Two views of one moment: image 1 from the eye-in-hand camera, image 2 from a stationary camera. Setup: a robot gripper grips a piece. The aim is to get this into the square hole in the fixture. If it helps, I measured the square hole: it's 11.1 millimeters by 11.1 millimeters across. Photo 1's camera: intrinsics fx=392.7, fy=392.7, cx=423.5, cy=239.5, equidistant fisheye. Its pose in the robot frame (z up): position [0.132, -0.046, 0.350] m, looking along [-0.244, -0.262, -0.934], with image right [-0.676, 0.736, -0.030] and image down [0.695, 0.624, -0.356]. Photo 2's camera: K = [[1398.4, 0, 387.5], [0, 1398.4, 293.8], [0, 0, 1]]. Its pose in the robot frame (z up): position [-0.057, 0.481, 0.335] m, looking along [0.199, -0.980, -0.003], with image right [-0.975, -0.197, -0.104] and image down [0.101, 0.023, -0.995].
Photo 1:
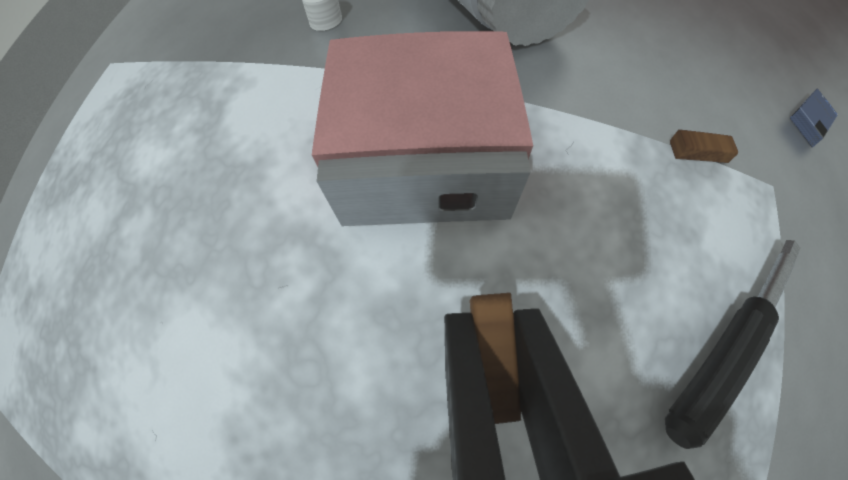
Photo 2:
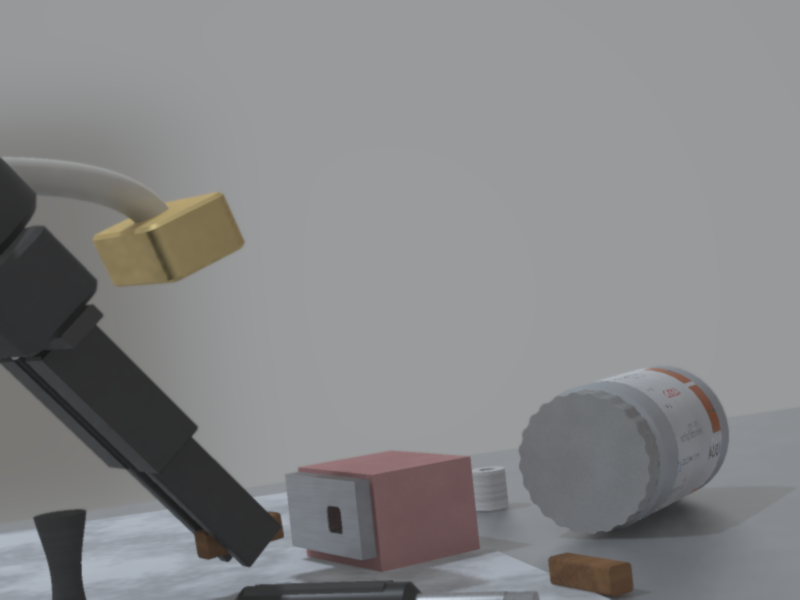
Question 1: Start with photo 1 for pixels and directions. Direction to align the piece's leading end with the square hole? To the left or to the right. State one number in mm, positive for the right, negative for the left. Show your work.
Tip at [489, 296], square hole at [457, 202]
Gap along the axis ≈ 30.5 mm
Pushed straight in, it lands at [480, 195]
Its miss has a component of 23.5 px to the right
Scale that way ≈ 3.34 px/mm
Offset = 23.5 / 3.34 = 7.0 mm
So: -7.0
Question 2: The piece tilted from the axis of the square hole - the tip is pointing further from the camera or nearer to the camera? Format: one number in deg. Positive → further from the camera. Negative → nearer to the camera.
-4
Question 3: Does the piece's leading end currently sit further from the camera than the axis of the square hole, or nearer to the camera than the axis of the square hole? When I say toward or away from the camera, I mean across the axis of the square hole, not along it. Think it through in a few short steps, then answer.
Photo 1: tip at [489, 296], square hole at [457, 202]
Photo 2: tip at [276, 524], square hole at [334, 520]
Let g be the gap along the axis, d the offset away from photo 1's camera, and s the offset to the right in photo 1
s ≈ 7.0 mm
In photo 1 it looks 25.7 mm out along the axis: 0.9 g + 0.44 d - 0.01 s = 25.7
In photo 2 it looks -2.9 mm across the axis (down is positive): 1.0 d + 0.07 s = -2.9
Solving: g = 30.3 mm, d = -3.4 mm
So: nearer
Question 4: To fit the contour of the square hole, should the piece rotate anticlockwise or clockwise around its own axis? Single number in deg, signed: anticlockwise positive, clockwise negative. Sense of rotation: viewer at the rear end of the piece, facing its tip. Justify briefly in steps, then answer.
Across its tip, its midline runs from [470, 298] to [508, 295]
Matched to the square hole, that would run from [470, 298] to [508, 295]
So it's rolled about 0°
So: 0
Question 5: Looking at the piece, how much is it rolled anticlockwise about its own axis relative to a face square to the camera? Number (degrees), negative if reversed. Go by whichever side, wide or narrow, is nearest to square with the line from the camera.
-9
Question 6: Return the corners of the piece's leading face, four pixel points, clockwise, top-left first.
[472, 295], [512, 292], [505, 298], [469, 301]
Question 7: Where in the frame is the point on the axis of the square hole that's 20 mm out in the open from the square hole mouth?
[462, 265]
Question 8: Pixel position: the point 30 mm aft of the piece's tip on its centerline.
[498, 408]
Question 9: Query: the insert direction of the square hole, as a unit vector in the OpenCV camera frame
[-0.03, -0.93, 0.36]
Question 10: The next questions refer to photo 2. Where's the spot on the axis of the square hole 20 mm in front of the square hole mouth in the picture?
[292, 528]
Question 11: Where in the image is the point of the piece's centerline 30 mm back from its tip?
[209, 543]
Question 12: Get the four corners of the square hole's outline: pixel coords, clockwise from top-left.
[326, 505], [339, 507], [342, 534], [329, 532]
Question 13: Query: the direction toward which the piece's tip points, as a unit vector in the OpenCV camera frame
[0.81, -0.15, 0.56]
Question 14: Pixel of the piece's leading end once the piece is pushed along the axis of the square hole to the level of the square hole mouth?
[341, 511]
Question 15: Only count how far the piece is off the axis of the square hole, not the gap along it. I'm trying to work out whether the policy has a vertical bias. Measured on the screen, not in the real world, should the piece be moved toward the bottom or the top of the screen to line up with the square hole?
Bottom
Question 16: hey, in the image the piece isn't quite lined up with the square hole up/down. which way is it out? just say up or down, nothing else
up
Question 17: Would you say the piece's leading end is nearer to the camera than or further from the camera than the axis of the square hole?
nearer
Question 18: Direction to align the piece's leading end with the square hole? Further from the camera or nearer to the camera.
further
